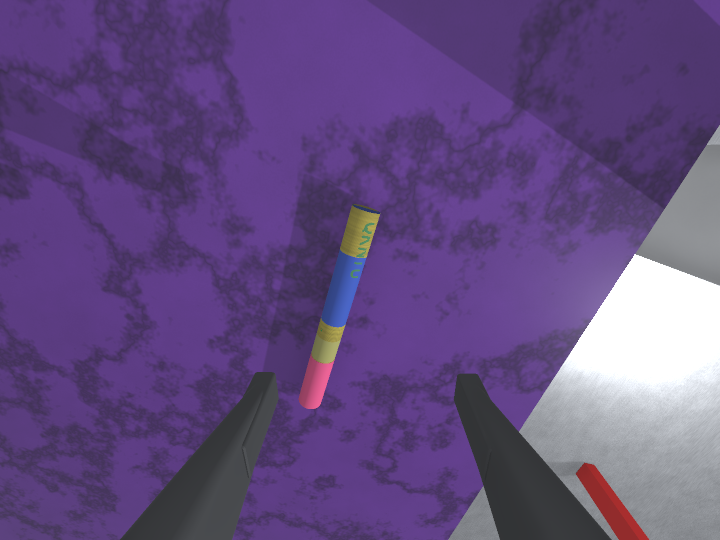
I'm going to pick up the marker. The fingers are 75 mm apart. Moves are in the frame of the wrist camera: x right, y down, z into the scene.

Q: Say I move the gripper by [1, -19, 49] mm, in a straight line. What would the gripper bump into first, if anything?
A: Nothing

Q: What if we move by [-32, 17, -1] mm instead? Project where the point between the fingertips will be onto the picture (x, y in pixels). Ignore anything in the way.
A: [290, 426]

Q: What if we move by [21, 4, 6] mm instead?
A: [413, 390]

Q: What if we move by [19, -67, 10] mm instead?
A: [406, 231]

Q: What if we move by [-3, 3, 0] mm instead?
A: [357, 394]
